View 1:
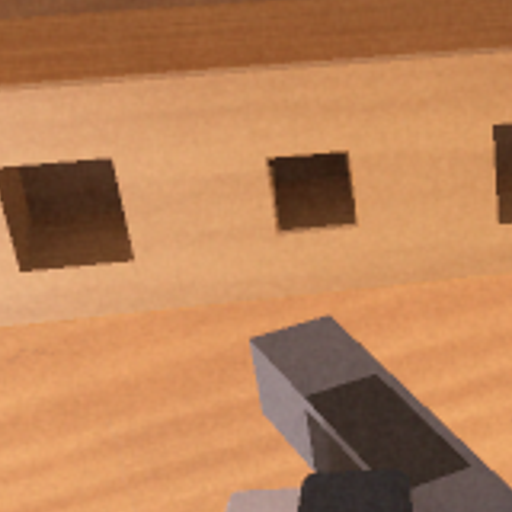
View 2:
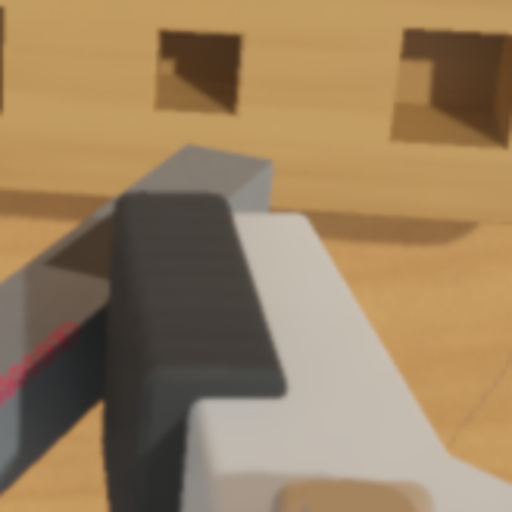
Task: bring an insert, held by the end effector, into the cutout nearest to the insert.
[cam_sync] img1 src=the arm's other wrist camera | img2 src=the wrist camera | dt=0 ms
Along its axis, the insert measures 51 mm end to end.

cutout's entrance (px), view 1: (313, 192)
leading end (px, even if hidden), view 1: (293, 361)
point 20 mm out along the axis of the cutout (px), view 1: (326, 282)
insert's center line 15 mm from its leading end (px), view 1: (370, 441)
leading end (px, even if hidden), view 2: (228, 193)
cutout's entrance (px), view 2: (196, 73)
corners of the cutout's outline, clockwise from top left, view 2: (157, 30), (242, 35), (235, 116), (152, 111)
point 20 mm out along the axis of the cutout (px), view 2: (188, 141)
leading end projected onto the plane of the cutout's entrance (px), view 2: (235, 71)
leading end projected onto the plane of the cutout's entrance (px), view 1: (278, 200)
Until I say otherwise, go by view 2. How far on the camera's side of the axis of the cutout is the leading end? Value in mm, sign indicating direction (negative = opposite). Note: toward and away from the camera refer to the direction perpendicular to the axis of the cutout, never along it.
0.5
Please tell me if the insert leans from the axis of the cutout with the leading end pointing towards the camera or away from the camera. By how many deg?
0.7° towards
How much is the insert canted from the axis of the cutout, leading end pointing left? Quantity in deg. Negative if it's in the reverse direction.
-20.8
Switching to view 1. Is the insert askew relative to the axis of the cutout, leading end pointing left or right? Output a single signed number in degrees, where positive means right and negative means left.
-20.8
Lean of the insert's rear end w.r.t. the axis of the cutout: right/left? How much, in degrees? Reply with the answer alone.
20.8° right
